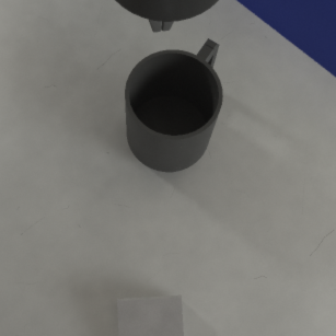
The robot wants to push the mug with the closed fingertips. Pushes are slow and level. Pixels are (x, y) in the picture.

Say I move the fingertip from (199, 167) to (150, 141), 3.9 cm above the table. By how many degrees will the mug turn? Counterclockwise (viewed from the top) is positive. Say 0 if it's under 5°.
-36
